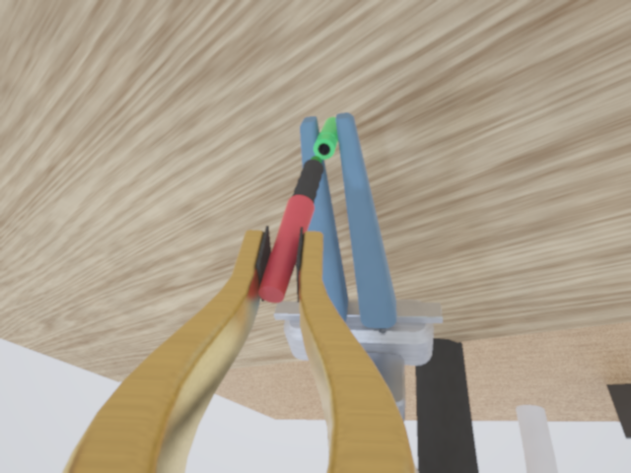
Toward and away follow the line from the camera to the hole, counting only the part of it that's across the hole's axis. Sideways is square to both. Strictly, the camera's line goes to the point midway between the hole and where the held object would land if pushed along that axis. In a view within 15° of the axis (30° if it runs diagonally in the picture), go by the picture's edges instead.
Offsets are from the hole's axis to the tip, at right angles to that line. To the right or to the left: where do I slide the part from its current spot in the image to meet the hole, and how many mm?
To the right, 1 mm
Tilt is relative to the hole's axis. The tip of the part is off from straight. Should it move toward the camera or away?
away
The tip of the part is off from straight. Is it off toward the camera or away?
toward
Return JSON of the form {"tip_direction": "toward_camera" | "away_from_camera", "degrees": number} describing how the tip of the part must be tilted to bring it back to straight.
{"tip_direction": "away_from_camera", "degrees": 6.8}
